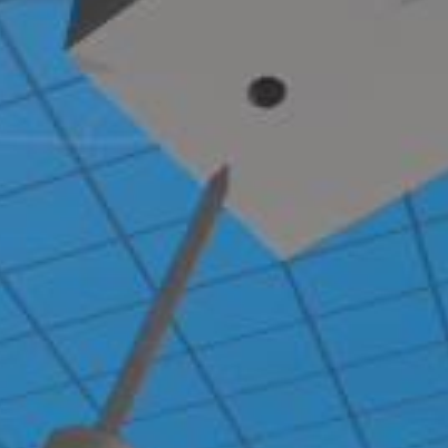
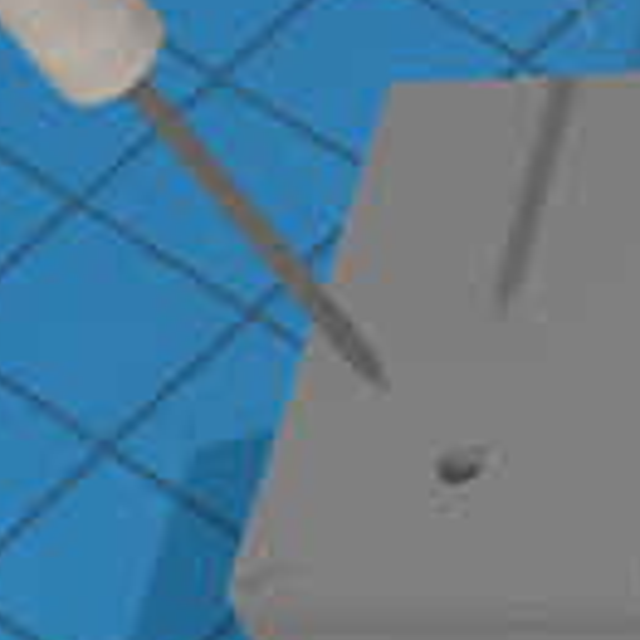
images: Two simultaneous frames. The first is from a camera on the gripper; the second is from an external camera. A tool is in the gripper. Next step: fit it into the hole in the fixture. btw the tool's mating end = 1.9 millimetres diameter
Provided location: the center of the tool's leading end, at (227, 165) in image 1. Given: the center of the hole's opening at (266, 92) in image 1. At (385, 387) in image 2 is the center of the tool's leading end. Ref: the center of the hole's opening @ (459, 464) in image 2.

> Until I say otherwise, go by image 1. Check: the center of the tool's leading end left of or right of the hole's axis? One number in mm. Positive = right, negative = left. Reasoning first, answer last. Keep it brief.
Leading end at (227, 165), hole at (266, 92)
Gap along the axis ≈ 10.0 mm
Pushed straight in, it lands at (236, 89)
Its miss has a component of 30.7 px left
Scale that way ≈ 11.67 px/mm
Offset = 30.7 / 11.67 = 2.6 mm
=> -2.6
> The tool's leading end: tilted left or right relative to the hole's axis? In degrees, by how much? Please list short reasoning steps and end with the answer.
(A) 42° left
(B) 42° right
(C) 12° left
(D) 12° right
Leading end at (227, 165)
30 mm back along its center line: (118, 402)
If it were straight, that would be at (197, 429)
The difference has a component of 81.3 px left
At about 13.52 px/mm, that's 81.3 / 13.52 = 6.0 mm
Its rear end leans asin(6.0 / 30) = 12° that way, so its leading end points right
=> D
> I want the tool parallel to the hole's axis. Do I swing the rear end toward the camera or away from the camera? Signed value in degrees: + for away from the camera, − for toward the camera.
3
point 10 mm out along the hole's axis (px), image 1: (259, 168)
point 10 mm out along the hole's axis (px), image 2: (418, 366)
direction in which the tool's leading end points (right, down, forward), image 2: [0.48, 0.55, 0.68]
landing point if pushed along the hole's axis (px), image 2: (428, 485)
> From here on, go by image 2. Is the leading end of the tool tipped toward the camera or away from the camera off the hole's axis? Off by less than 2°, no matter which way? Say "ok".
ok
